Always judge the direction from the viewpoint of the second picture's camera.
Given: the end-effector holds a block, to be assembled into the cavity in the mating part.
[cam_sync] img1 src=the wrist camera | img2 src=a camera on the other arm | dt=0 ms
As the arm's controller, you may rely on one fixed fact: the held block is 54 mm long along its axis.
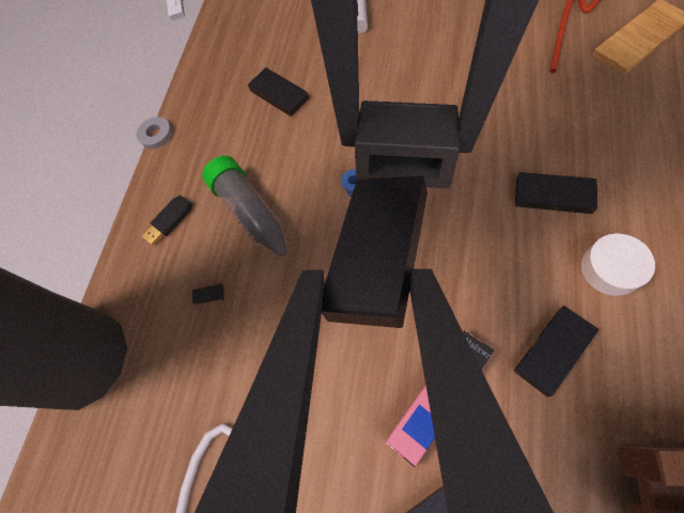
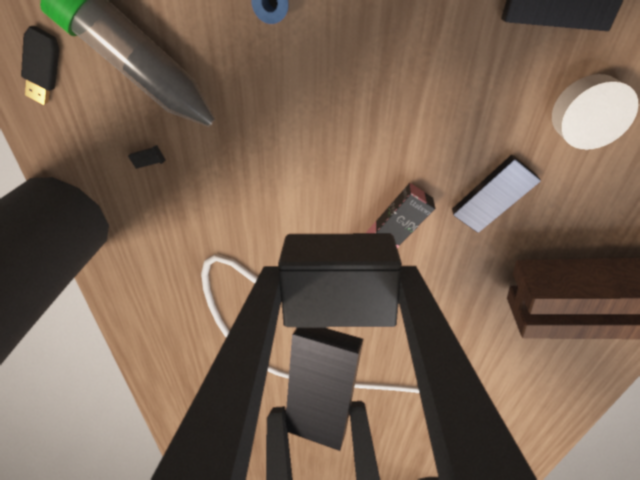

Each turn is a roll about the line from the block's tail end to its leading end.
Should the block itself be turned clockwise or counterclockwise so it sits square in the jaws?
counterclockwise
